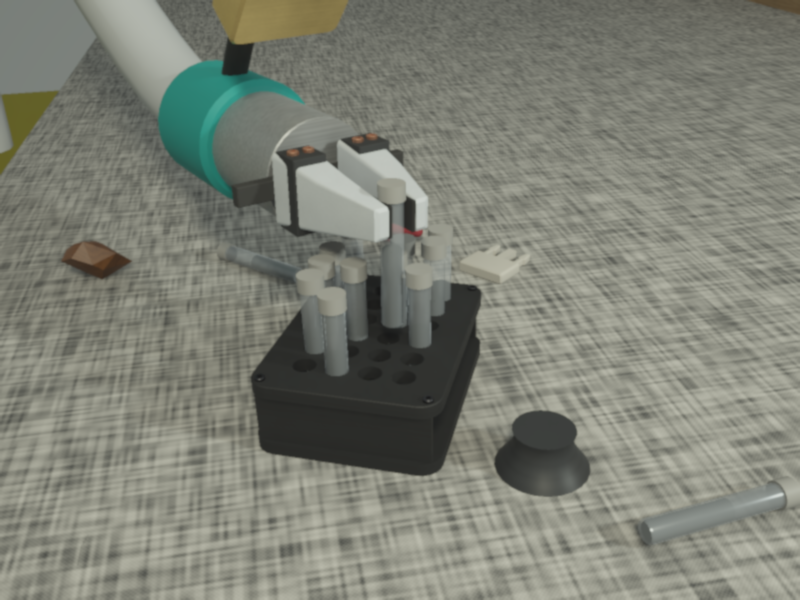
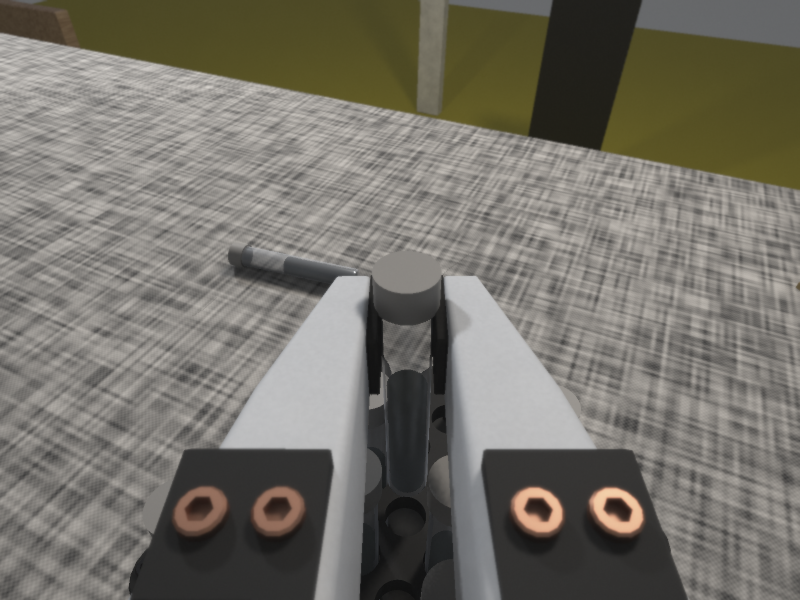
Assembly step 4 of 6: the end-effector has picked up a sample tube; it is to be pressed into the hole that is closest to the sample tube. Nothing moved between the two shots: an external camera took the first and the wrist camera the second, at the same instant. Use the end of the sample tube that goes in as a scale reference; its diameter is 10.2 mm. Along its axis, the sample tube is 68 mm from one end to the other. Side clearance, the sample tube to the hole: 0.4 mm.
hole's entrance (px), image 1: [388, 338]
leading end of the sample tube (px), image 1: [392, 323]
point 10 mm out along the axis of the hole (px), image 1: [387, 319]
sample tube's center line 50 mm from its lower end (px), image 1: [391, 222]
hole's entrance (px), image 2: [405, 516]
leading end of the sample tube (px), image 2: [407, 480]
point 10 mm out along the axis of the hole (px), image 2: [406, 496]
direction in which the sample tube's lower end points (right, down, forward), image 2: [0.01, 0.76, 0.65]
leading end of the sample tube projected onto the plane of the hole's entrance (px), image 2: [406, 500]
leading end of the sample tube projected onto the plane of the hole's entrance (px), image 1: [393, 342]
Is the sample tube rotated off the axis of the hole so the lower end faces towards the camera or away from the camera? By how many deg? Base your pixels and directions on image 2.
0 deg
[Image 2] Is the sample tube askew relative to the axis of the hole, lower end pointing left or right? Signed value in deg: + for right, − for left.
+1
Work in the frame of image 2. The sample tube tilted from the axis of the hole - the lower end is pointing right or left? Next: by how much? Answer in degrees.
right, 1 deg
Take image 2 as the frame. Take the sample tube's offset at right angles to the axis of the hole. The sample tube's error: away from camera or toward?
Away from the camera.
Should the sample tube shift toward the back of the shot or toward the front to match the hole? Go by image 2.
Toward the front
